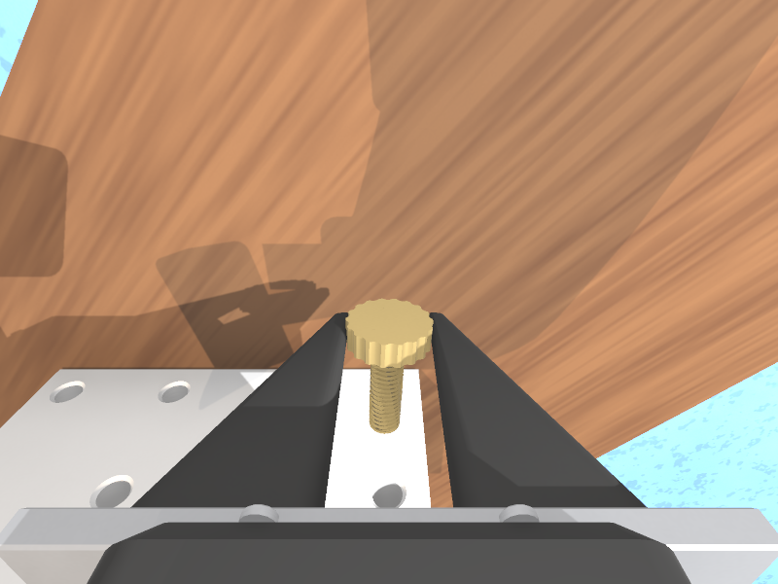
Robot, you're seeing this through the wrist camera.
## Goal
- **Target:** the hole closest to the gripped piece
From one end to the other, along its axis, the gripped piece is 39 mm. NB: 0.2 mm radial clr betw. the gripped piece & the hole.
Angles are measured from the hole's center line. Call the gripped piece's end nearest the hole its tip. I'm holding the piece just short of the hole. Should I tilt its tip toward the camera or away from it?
Away from the camera.
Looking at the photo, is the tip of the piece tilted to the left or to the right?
To the left.
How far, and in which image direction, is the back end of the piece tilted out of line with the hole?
3° to the right
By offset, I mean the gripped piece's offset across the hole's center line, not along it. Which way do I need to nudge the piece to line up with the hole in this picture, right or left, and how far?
Right, 0.9 mm
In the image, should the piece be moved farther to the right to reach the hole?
Yes
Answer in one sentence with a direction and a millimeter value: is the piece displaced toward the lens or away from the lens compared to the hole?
It is displaced 5.8 mm away from the lens.
